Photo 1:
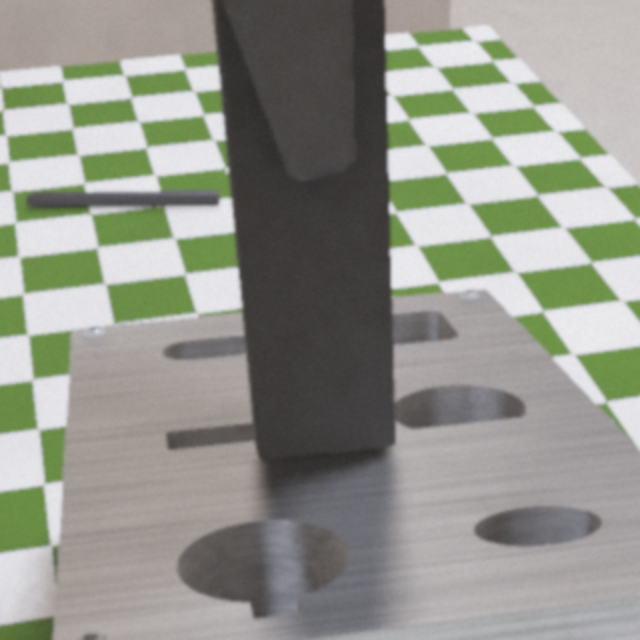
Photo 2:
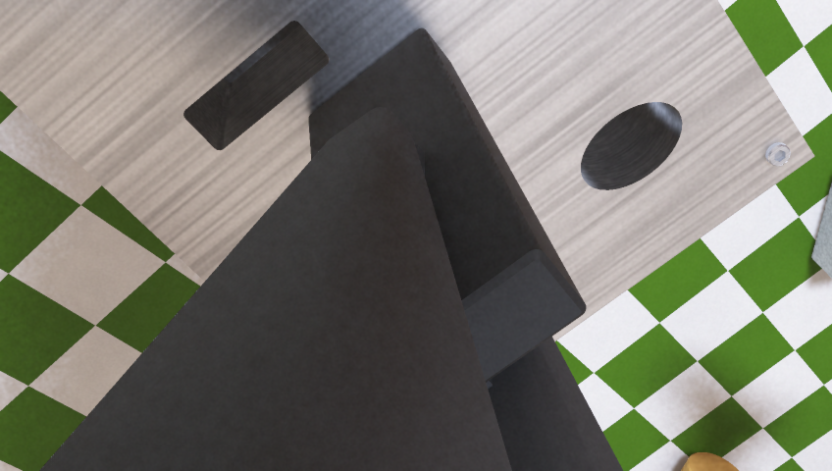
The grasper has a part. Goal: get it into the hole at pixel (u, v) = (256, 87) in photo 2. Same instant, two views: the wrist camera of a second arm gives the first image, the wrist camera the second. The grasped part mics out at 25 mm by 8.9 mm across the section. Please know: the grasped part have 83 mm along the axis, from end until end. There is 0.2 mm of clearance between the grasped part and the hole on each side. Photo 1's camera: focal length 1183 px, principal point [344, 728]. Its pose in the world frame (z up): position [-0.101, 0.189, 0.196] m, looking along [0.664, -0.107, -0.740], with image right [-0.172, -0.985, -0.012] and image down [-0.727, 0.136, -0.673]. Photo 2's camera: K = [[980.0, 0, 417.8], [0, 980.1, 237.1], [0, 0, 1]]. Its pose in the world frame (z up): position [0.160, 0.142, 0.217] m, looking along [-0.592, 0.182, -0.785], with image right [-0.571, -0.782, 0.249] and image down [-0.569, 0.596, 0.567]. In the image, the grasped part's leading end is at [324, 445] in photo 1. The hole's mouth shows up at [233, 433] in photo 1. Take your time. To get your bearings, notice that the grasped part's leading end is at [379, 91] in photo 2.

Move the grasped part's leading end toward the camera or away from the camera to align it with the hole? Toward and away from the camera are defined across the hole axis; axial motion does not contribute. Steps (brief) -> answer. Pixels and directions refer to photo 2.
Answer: Photo 2: leading end at [379, 91], hole at [256, 87]
Photo 1: leading end at [324, 445], hole at [233, 433]
Let g be the gap along the axis, d the offset away from photo 2's camera, and s the offset to the right in photo 2
s ≈ 20.5 mm
In photo 2 it looks -1.3 mm out along the axis: 0.3 g + 0.93 d - 0.19 s = -1.3
In photo 1 it looks -3.6 mm out along the axis: 0.93 g - 0.32 d - 0.19 s = -3.6
Solving: g = 1.1 mm, d = 2.4 mm
Answer: Toward
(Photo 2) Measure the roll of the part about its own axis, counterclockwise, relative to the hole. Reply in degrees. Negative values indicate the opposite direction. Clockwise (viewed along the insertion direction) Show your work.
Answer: Across its leading end, its midline runs from [325, 133] to [434, 47]
Matched to the hole, that would run from [326, 133] to [434, 47]
So it's rolled about 1° clockwise
Answer: -1
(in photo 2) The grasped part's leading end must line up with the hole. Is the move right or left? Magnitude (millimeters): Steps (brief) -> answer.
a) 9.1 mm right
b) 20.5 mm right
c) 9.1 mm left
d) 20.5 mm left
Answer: Leading end at [379, 91], hole at [256, 87]
Gap along the axis ≈ 1.3 mm
Pushed straight in, it lands at [378, 88]
Its miss has a component of 121.8 px right
Scale that way ≈ 5.93 px/mm
Offset = 121.8 / 5.93 = 20.5 mm
Answer: d
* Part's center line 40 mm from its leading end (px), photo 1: [310, 211]
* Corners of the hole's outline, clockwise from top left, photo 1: [165, 432], [295, 417], [302, 435], [167, 450]
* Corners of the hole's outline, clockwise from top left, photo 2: [180, 113], [295, 17], [331, 60], [218, 152]
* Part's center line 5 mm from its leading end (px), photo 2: [382, 100]
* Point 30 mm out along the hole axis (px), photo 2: [251, 151]
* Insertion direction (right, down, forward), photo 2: [-0.13, -0.44, 0.89]
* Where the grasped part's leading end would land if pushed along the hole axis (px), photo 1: [325, 452]
